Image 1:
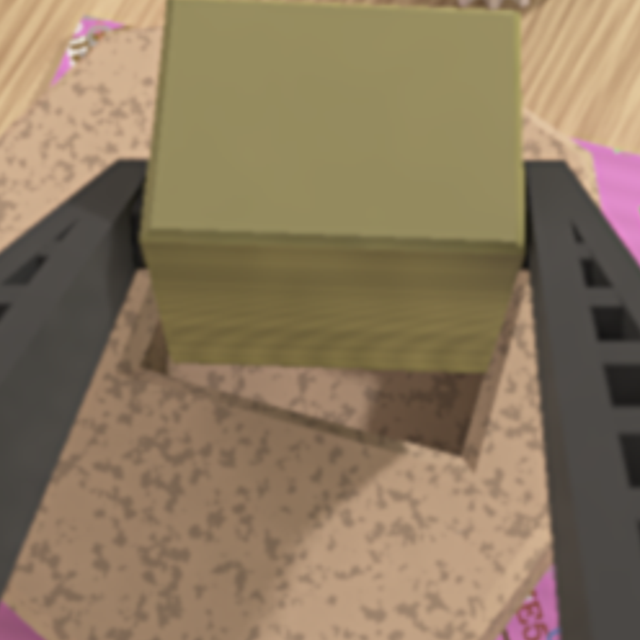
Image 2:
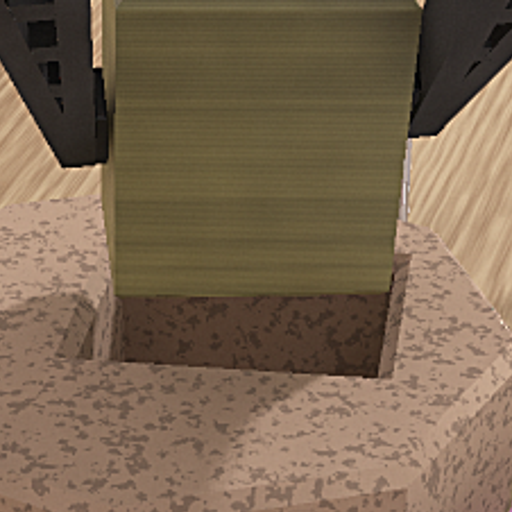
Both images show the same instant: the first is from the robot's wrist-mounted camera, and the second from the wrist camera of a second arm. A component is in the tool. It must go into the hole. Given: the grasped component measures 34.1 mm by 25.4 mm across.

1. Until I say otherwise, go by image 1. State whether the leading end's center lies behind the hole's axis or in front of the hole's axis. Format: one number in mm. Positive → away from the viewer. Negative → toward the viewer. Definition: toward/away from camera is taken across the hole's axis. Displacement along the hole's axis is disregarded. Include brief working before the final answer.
Image 1: leading end at [334, 262], hole at [337, 288]
Image 2: leading end at [240, 251], hole at [240, 303]
Let g be the gap along the axis, d the offset away from image 1's camera, and s the offset to the right in image 1
s ≈ 0.1 mm
In image 1 it looks 2.9 mm out along the axis: 0.37 g + 0.93 d = 2.9
In image 2 it looks 6.6 mm out along the axis: 0.88 g + 0.46 d + 0.12 s = 6.6
Solving: g = 7.4 mm, d = 0.2 mm
Answer: 0.2
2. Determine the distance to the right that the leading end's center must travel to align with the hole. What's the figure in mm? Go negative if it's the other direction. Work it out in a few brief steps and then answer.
Leading end at [334, 262], hole at [337, 288]
Gap along the axis ≈ 7.3 mm
Pushed straight in, it lands at [337, 286]
Its miss has a component of 0.9 px to the right
Scale that way ≈ 8.59 px/mm
Offset = 0.9 / 8.59 = 0.1 mm
Answer: -0.1
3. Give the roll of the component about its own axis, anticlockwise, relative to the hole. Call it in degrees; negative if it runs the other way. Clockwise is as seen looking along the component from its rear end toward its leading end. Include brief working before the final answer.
Across its leading end, its midline runs from [190, 257] to [477, 267]
Matched to the hole, that would run from [198, 222] to [473, 302]
So it's rolled about 15° anticlockwise
Answer: 15
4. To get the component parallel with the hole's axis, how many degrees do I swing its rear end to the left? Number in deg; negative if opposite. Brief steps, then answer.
Leading end at [334, 262]
30 mm back along its center line: [338, 146]
If it were straight, that would be at [321, 141]
The difference has a component of 16.7 px to the right
At about 10.48 px/mm, that's 16.7 / 10.48 = 1.6 mm
Its rear end leans asin(1.6 / 30) = 3° that way, so its leading end points to the left
Answer: 3
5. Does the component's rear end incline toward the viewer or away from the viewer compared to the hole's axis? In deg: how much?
toward, 1°
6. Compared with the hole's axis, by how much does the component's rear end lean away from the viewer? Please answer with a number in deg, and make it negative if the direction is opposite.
-1
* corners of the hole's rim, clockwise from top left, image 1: [223, 139], [527, 218], [461, 452], [136, 362]
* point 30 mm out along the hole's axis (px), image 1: [324, 177]
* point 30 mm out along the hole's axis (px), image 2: [238, 78]
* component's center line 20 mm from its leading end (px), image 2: [248, 100]
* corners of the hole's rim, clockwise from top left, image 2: [118, 243], [395, 259], [377, 370], [72, 350]
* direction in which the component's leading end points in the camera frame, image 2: [-0.04, 0.77, 0.64]
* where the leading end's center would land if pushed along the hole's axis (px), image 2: [240, 302]
